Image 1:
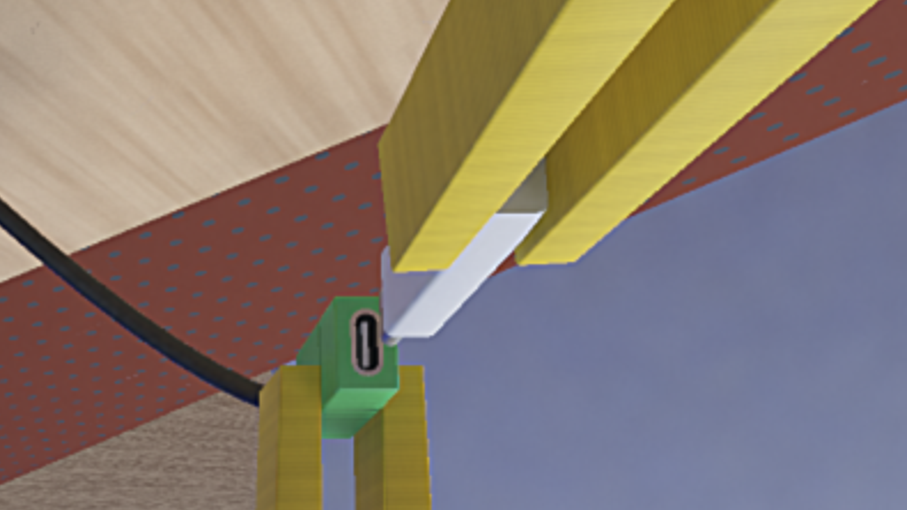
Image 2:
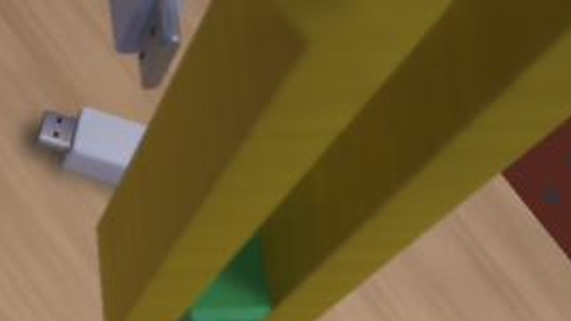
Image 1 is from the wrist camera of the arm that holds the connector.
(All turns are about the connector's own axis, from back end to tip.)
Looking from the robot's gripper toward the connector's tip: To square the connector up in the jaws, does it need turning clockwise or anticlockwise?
Anticlockwise
